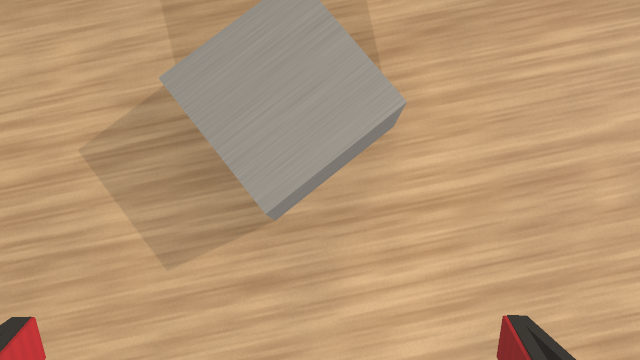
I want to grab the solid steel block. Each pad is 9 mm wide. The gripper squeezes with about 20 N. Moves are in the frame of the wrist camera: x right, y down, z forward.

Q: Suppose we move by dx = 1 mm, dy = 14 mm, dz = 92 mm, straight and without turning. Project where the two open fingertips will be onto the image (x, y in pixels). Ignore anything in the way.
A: (186, 294) and (409, 293)

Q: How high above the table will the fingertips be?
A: 14 mm

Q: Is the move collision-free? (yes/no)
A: yes

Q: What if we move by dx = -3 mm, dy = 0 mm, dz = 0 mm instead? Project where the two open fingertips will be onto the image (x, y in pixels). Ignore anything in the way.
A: (22, 337) and (480, 336)

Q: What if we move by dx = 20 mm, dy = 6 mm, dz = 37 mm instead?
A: (202, 315) and (525, 314)
